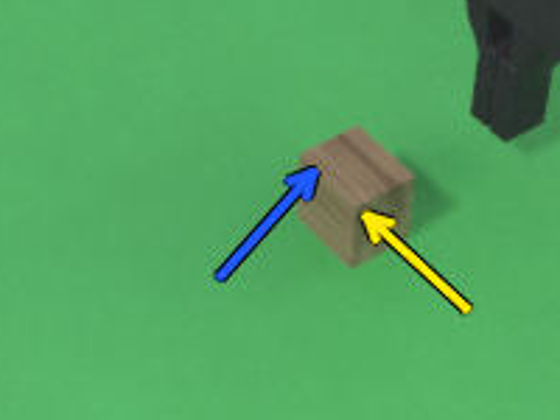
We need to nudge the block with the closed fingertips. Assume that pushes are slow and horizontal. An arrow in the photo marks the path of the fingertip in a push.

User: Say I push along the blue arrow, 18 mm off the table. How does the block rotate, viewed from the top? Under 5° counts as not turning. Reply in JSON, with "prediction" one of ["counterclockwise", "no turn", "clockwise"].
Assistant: {"prediction": "clockwise"}
